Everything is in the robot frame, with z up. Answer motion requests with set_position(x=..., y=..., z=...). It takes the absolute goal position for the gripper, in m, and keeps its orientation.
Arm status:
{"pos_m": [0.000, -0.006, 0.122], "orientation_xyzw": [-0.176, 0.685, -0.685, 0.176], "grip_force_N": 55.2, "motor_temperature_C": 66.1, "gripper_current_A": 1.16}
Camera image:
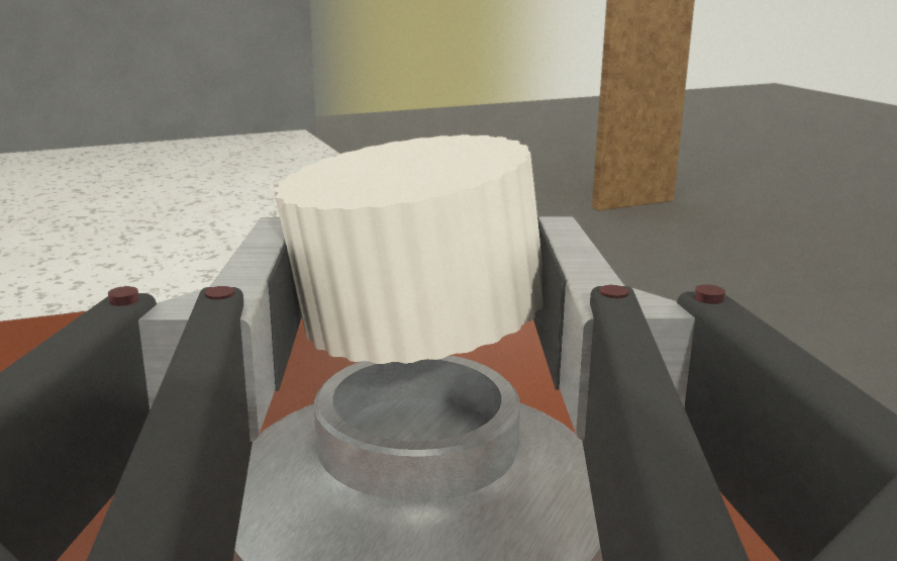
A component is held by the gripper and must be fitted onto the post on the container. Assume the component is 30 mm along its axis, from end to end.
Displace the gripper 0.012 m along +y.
set_position(x=0.000, y=0.006, z=0.122)

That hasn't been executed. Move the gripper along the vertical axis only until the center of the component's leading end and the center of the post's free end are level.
set_position(x=0.000, y=-0.006, z=0.102)
